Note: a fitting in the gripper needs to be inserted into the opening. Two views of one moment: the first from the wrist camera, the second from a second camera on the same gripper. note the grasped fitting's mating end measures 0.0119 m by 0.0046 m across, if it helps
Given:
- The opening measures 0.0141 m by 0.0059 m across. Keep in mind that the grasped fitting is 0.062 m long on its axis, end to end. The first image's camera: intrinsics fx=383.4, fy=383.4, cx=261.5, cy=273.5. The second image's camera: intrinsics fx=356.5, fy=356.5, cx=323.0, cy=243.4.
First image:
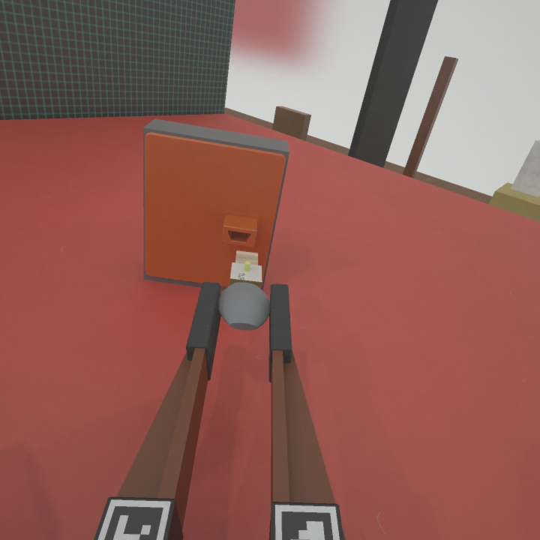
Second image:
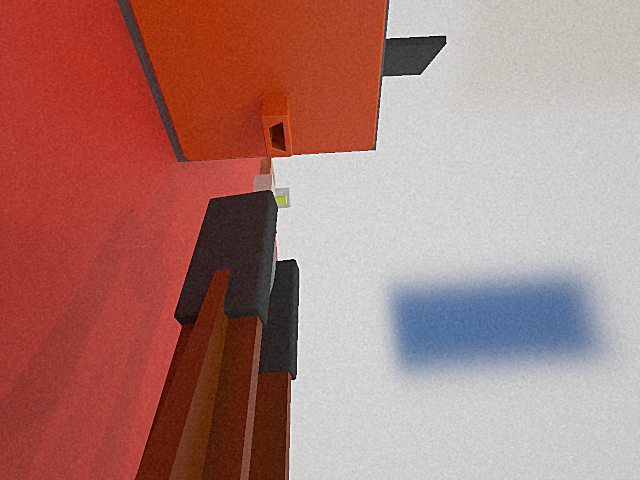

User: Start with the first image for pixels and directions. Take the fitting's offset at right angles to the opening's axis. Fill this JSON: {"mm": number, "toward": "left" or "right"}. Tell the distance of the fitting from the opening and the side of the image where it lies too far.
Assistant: {"mm": 5.7, "toward": "right"}

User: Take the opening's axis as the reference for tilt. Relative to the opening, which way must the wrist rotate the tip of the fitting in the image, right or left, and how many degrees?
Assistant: Right, 2 degrees

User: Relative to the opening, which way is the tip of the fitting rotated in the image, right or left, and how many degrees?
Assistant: Left, 2 degrees

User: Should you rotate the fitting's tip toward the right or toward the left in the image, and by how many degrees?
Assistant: Toward the right, 2°

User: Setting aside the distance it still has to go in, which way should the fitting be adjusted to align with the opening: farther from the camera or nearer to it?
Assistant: Nearer

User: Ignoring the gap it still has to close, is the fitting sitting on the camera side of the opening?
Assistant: No

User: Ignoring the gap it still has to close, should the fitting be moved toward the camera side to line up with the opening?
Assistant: Yes
